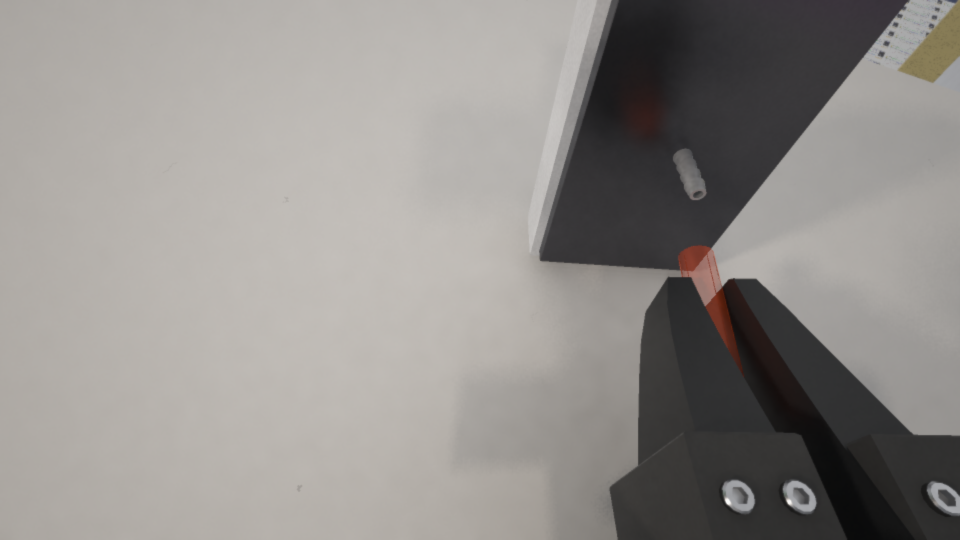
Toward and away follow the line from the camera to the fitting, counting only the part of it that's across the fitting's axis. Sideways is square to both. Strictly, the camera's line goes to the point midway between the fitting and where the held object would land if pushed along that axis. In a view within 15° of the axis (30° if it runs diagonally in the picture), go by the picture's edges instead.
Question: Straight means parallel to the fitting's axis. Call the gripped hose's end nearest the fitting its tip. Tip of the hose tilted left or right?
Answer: Right
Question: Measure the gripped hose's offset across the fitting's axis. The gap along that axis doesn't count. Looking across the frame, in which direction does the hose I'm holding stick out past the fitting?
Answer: To the left.
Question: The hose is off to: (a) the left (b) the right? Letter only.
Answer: a
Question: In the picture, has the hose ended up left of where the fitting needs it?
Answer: Yes
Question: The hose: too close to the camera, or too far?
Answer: Too far
